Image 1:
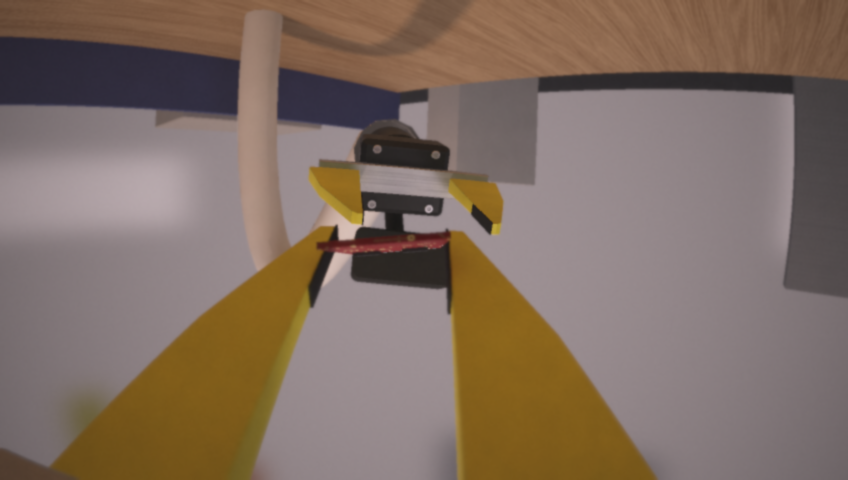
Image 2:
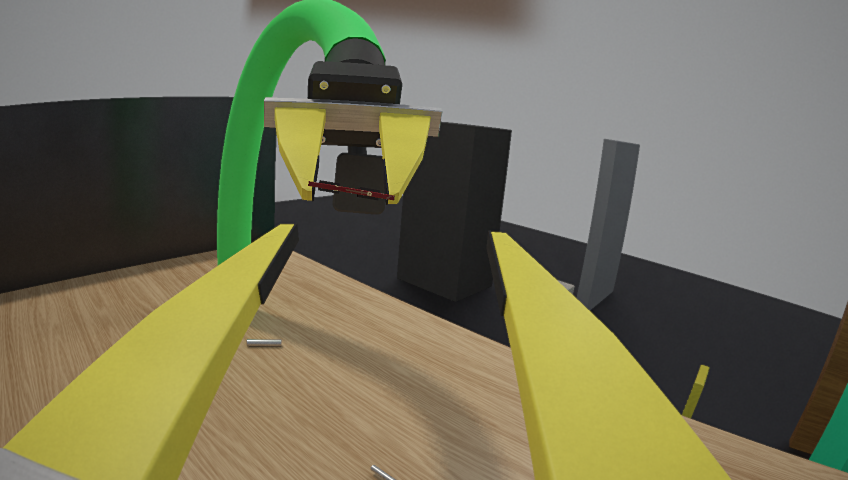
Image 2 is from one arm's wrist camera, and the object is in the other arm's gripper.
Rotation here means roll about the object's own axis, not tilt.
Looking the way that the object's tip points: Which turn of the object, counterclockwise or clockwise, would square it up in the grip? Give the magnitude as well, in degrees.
Clockwise, 7 deg
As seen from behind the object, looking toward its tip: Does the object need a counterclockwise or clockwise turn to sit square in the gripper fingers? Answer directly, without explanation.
Clockwise
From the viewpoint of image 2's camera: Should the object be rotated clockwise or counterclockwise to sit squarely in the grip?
Counterclockwise
